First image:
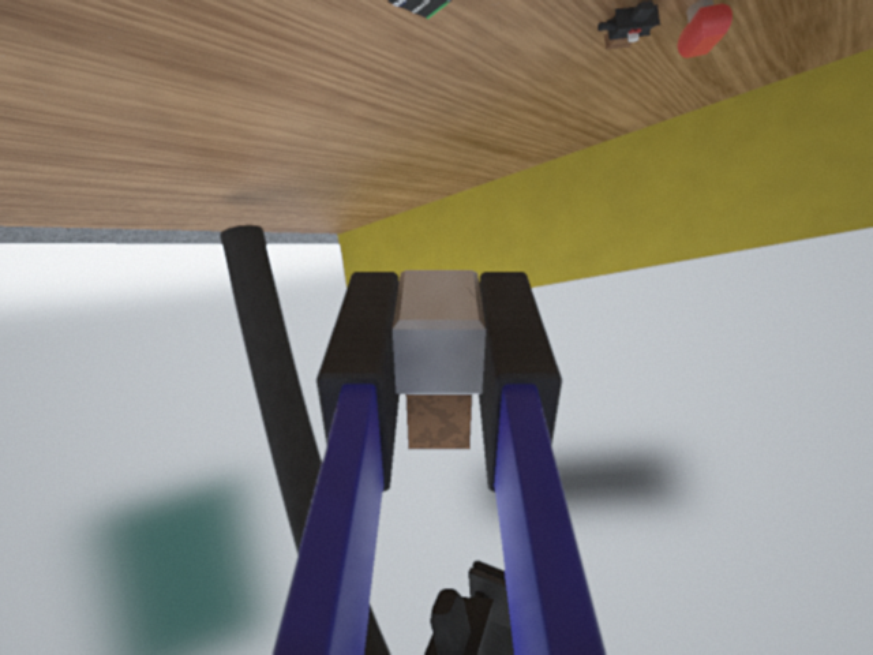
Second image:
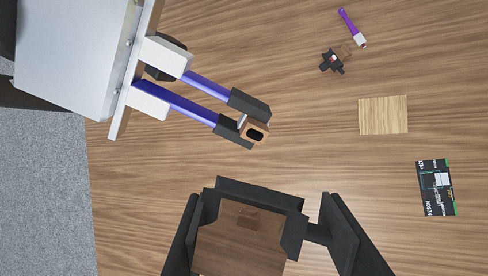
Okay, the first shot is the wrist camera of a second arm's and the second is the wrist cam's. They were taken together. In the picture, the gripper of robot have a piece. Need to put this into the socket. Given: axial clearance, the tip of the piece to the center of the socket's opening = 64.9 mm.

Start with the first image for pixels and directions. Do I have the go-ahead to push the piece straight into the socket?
Not yet. Tilt the piece's rear end 12° left and 20° farther from the camera, pivoting on its tip. Twist it 17° clockwise, as seen from its rear end. Shift the piece 1.6 mm left and 3.9 mm farther from the camera. Then guide it straight in.

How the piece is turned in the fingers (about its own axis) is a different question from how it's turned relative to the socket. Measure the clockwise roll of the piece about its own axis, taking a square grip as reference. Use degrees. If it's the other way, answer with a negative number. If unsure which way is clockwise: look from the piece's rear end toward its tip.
+12

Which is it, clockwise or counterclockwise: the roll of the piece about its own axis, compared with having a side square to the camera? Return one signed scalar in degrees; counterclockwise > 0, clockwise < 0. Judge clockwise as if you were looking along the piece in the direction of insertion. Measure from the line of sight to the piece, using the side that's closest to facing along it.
+29
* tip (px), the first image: (444, 601)
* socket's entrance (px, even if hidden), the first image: (439, 418)
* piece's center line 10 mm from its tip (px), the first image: (451, 630)
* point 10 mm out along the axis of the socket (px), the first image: (439, 451)
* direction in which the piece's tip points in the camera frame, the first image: [-0.21, -0.96, -0.21]
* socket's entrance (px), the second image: (254, 134)
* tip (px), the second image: (259, 192)
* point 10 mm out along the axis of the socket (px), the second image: (255, 141)
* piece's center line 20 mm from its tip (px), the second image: (252, 212)
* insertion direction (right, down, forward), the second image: [-0.03, -0.45, 0.89]
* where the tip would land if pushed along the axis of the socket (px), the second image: (251, 130)
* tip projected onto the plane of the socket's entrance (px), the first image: (446, 432)
